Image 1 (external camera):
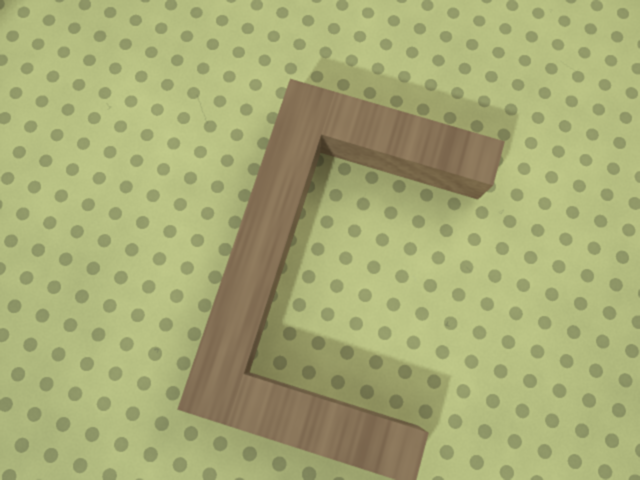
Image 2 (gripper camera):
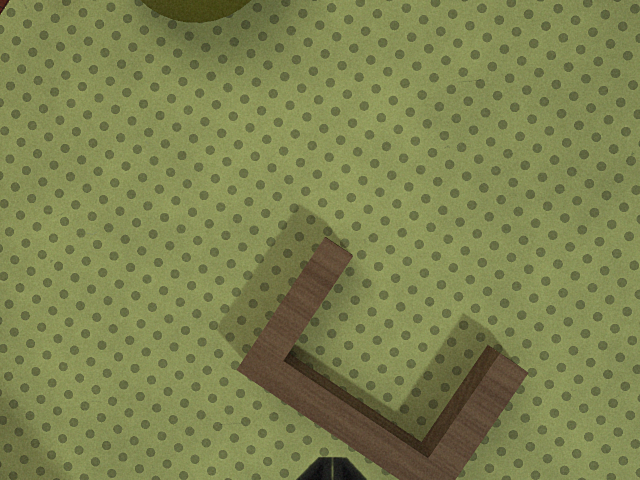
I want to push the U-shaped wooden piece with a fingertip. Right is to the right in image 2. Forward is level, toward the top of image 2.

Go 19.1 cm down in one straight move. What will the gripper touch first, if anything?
Nothing
